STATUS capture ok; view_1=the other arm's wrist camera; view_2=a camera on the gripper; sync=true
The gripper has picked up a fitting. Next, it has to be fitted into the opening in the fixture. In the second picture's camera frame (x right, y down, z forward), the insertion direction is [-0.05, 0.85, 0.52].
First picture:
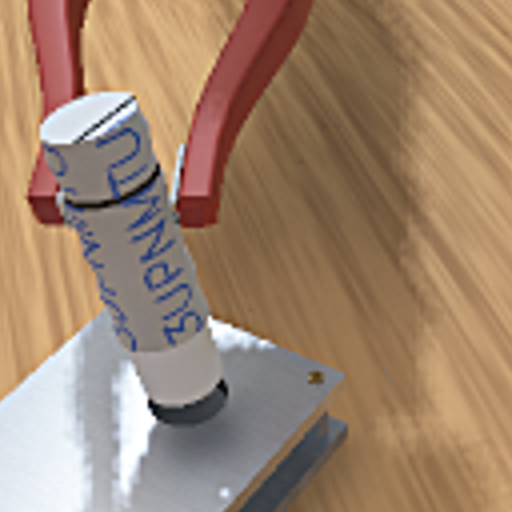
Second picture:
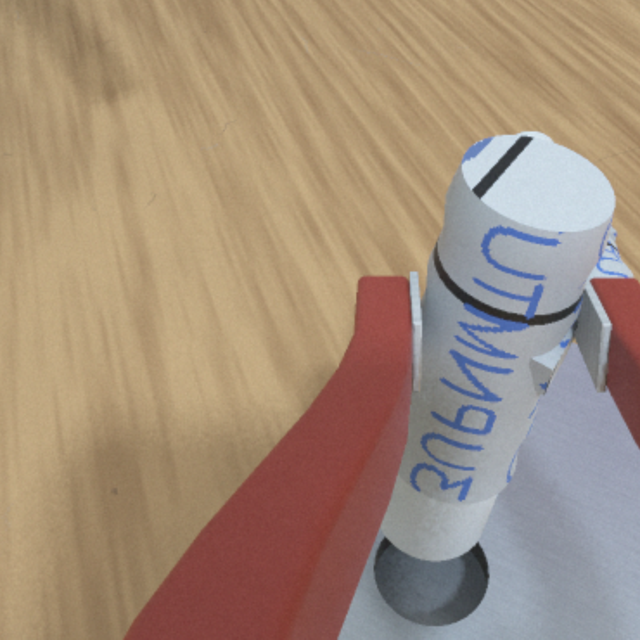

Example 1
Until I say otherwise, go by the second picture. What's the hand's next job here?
Tilt the fitting's tail end 8 degrees to the left, pivoting on its leading end. Move the fitting 1.9 mm to the right and 4.3 mm toward the viewer. Then push it straight in.
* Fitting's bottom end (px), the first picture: (183, 378)
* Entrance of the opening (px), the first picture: (187, 396)
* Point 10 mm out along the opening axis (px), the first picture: (182, 368)
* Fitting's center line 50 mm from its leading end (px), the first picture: (123, 213)
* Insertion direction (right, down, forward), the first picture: [0.14, 0.69, 0.71]
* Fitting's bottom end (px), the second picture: (427, 508)
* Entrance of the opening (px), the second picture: (431, 568)
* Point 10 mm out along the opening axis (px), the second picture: (435, 535)
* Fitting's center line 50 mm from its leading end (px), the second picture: (494, 311)
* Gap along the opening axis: 11.2 mm
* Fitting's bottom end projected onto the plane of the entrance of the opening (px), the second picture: (423, 545)
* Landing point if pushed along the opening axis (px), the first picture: (189, 409)
